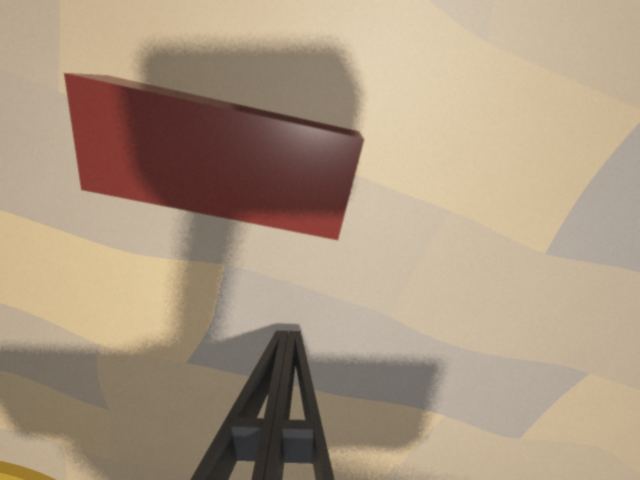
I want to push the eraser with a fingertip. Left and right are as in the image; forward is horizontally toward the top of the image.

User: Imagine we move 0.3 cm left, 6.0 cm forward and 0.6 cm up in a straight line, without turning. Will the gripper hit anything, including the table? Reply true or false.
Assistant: true
